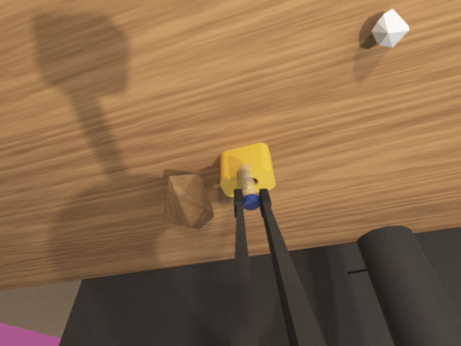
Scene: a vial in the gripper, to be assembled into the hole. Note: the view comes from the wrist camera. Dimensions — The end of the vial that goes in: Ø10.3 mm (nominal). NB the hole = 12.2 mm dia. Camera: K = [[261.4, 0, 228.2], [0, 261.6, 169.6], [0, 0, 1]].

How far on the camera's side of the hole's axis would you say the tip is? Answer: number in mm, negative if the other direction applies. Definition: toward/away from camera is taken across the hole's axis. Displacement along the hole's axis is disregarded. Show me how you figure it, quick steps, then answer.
Tip at [244, 168], hole at [250, 182]
Gap along the axis ≈ 0.6 mm
Pushed straight in, it lands at [244, 167]
Its miss has a component of 15.8 px towards the camera
Scale that way ≈ 0.79 px/mm
Offset = 15.8 / 0.79 = 20.0 mm
Answer: +20.0
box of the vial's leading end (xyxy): [238, 163, 249, 171]
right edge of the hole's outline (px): [257, 182]
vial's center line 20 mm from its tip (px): [248, 187]
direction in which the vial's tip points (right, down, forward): [-0.11, -0.73, 0.67]
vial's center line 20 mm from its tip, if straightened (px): [245, 187]
